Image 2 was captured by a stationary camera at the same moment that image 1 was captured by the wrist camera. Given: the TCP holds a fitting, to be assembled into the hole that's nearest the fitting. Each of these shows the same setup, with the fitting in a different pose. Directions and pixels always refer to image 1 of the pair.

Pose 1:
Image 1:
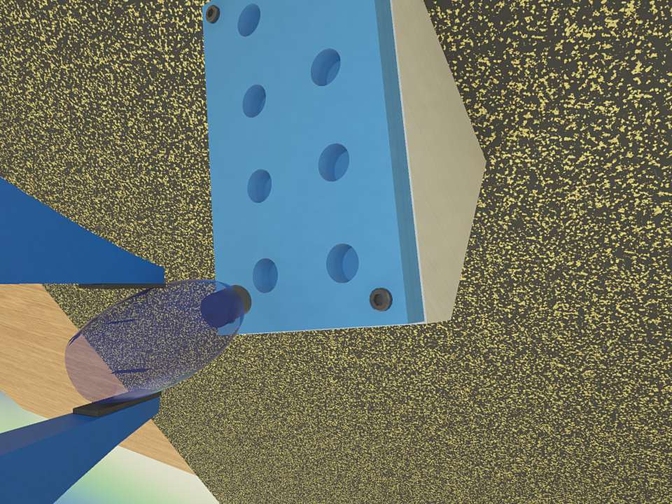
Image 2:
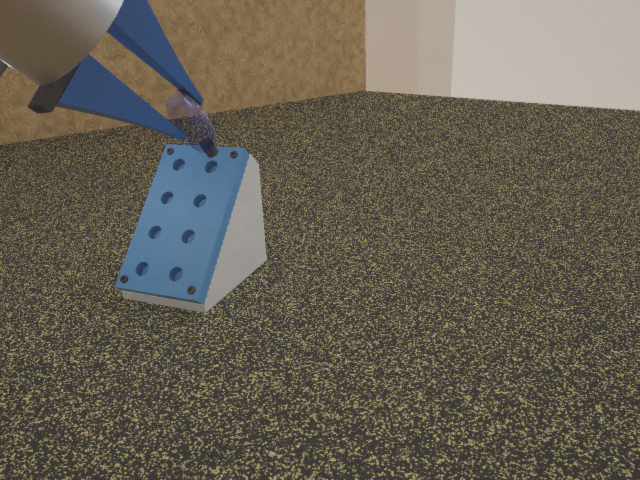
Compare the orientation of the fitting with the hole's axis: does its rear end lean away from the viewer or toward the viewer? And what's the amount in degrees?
toward, 11.3°

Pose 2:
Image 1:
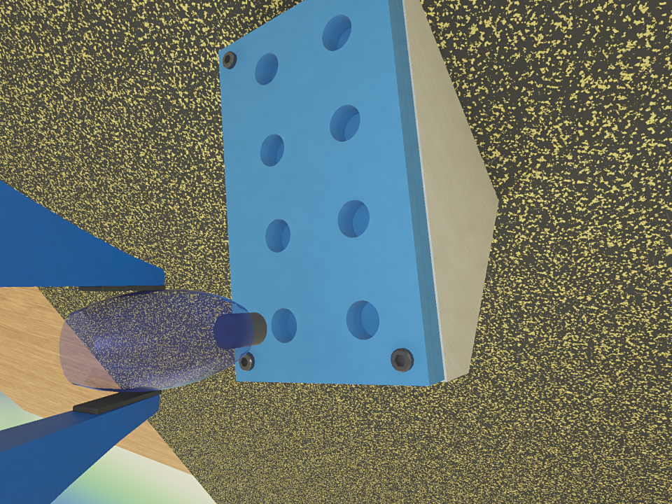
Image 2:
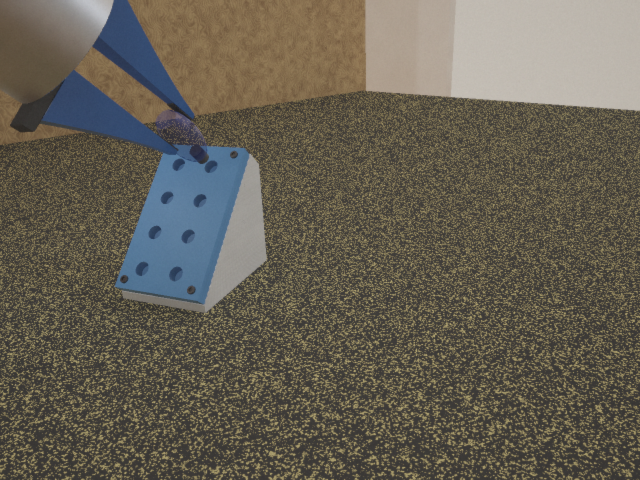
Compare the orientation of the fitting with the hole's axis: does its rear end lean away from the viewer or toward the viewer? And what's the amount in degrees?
0.0°
